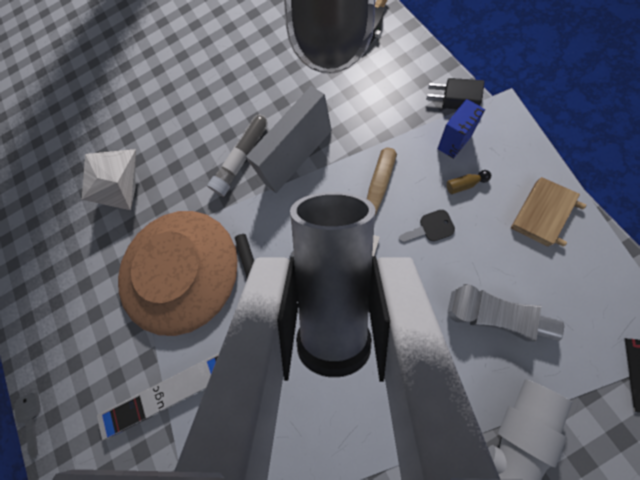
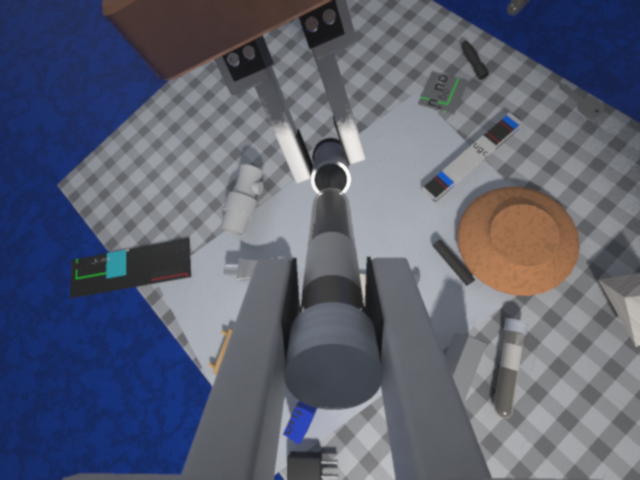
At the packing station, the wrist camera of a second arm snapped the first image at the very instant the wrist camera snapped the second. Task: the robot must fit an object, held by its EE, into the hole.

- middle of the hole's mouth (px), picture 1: (332,208)
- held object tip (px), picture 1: (330,72)
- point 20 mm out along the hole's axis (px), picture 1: (331,123)
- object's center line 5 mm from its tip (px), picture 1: (329,42)
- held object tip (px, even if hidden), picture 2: (331,200)
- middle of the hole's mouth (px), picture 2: (330,179)
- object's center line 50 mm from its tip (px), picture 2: (331,260)
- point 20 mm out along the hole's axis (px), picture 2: (331,193)
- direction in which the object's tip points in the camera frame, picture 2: [0.02, -0.48, 0.88]
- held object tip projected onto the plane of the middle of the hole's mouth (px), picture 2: (330,178)
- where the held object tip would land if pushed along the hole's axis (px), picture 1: (331,210)
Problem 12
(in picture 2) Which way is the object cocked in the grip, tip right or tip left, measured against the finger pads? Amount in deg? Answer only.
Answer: 0°
